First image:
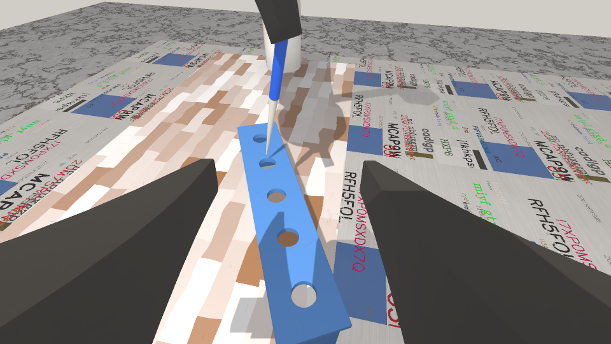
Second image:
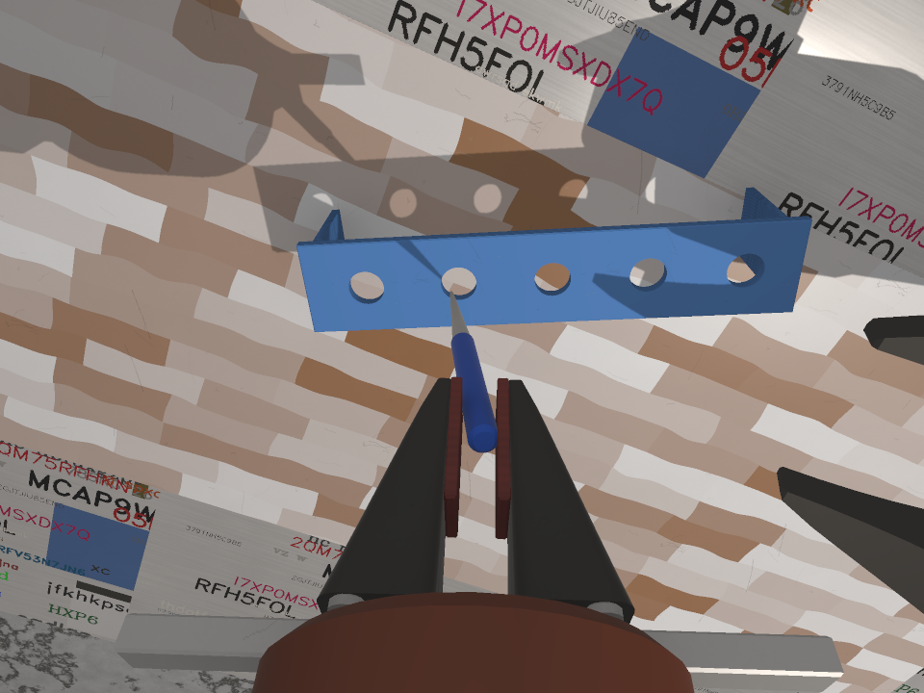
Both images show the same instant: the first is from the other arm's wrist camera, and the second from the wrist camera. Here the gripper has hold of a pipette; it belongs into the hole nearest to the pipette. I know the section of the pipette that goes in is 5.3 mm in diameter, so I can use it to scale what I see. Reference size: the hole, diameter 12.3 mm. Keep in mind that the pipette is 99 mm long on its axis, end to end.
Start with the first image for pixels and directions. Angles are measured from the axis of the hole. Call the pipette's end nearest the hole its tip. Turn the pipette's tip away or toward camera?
toward

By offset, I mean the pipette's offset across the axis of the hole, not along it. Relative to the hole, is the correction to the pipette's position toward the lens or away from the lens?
Toward the lens

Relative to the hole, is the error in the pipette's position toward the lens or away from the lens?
Away from the lens

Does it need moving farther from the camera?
No.

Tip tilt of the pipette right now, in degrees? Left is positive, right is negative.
+10°

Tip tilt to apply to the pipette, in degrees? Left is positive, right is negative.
-10°

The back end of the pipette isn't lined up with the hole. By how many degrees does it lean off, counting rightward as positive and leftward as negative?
+10°
